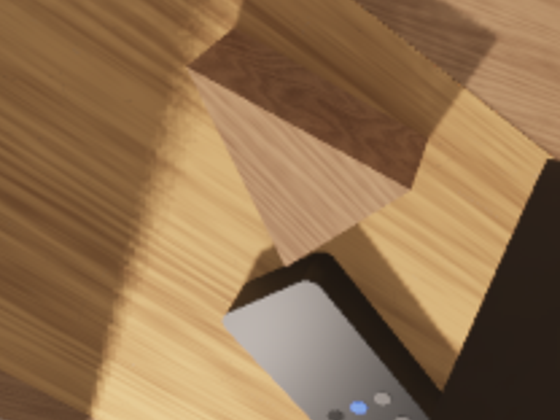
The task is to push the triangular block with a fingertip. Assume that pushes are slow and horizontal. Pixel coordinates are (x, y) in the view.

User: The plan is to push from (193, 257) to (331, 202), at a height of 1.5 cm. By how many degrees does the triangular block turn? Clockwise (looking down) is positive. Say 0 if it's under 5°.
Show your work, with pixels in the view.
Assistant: In the view, it goes mostly right.
The center of mass is at (313, 152). Projected to the push's height, it's at (316, 148).
The push's line passes below the center of mass.
Pushing right, below the center of mass, turns it counterclockwise.
Answer: -34
